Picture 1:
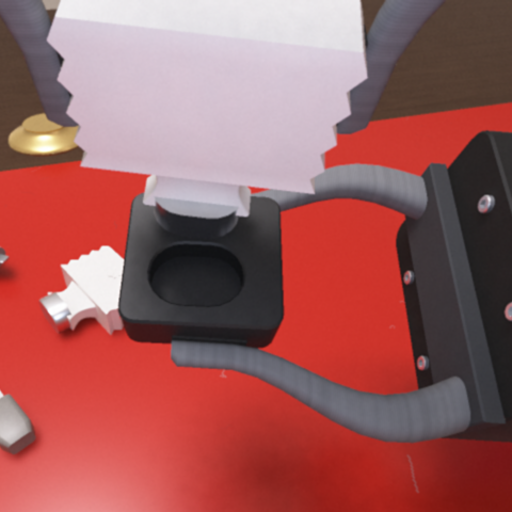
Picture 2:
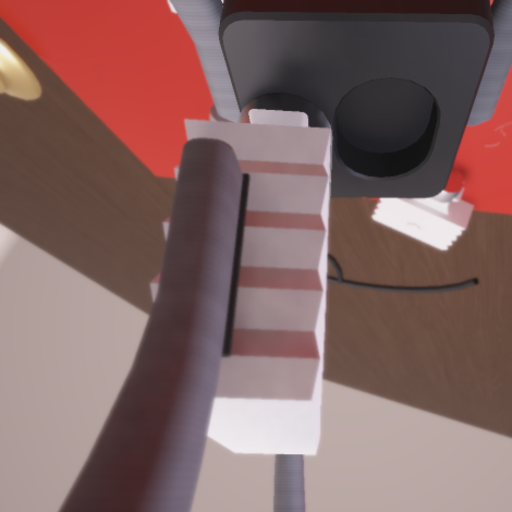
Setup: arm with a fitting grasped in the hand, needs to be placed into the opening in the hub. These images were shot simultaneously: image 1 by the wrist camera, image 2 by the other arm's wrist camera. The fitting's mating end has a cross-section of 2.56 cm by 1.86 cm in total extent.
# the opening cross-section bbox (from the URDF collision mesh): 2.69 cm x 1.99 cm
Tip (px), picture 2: [287, 143]
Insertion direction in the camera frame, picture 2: [0.02, -0.94, 0.33]
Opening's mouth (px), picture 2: [385, 136]

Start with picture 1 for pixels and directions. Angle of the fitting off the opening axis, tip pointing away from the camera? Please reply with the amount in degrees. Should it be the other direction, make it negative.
0
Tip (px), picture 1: [196, 212]
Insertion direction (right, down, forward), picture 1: [0.00, 0.40, 0.92]

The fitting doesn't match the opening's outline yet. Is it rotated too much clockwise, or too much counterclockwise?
It's rotated too much clockwise.

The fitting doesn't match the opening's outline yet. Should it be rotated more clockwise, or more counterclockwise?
It should be rotated more counterclockwise.
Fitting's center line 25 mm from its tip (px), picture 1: [201, 150]
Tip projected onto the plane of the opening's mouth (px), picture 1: [196, 214]
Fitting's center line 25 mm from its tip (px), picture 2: [277, 247]

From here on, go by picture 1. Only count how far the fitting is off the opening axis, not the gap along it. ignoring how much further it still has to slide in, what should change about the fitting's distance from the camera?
make it closer

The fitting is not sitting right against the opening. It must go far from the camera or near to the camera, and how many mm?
Near to the camera, by 20.1 mm.
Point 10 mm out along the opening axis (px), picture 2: [385, 177]
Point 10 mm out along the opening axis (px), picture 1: [196, 254]

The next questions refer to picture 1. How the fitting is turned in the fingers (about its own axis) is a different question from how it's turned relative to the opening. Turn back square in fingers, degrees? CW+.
-4°

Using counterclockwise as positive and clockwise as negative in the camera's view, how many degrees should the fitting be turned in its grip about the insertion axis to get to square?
+4°

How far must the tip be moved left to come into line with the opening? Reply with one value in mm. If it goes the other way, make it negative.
-0.4
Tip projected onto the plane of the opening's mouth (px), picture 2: [287, 139]
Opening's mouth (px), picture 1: [196, 272]

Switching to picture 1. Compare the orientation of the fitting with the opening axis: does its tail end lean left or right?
Right

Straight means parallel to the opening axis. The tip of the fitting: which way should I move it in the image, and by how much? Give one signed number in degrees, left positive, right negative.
-3°
